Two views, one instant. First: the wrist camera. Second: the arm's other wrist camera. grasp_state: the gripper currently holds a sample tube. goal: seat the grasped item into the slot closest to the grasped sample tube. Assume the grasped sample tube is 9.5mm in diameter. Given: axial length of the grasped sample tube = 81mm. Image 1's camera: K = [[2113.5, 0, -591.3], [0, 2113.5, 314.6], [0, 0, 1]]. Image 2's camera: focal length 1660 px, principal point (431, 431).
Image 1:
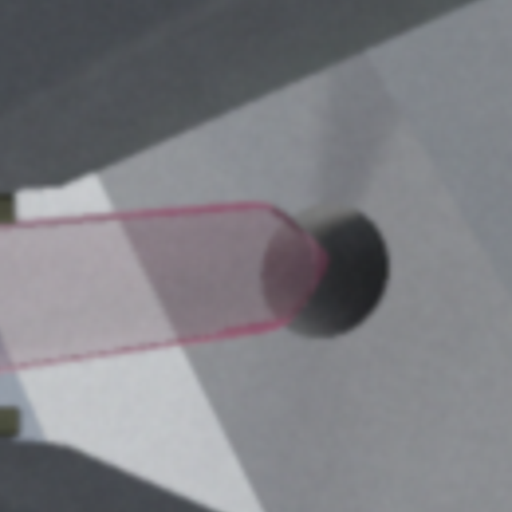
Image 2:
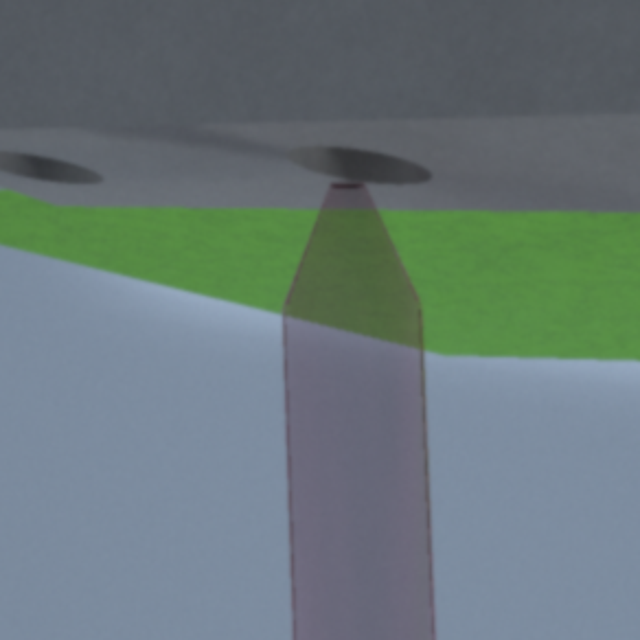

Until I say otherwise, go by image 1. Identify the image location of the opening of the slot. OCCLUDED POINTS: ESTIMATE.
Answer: (323, 271)
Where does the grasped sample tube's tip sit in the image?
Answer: (312, 260)
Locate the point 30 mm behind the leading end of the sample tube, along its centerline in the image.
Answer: (73, 288)
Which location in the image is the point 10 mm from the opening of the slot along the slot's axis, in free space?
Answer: (246, 255)
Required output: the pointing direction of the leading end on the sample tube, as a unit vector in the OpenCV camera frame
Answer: [0.78, -0.08, 0.62]
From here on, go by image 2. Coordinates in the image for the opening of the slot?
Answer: (359, 166)
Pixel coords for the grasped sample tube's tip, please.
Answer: (347, 184)
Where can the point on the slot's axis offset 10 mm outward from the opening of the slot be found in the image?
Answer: (338, 309)
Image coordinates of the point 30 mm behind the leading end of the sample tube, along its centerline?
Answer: (364, 623)
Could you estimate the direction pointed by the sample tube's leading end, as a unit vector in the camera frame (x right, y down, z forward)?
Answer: [-0.04, -0.99, 0.10]
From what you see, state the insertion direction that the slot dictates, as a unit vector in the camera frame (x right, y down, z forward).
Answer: [0.14, -0.99, 0.06]
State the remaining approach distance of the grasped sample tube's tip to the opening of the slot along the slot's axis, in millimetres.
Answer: 1.4 mm
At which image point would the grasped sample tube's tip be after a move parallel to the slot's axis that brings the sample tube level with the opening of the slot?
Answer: (350, 165)
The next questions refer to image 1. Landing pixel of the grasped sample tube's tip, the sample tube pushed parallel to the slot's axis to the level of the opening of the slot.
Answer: (322, 262)
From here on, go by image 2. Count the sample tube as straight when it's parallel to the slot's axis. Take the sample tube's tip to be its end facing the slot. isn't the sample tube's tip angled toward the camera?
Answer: no
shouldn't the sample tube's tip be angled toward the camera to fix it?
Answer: yes
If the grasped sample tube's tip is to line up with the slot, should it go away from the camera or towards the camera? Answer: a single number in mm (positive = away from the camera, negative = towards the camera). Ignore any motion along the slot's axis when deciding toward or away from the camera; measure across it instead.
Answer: -0.2
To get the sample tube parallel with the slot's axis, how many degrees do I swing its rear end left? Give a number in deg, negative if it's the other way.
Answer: 10
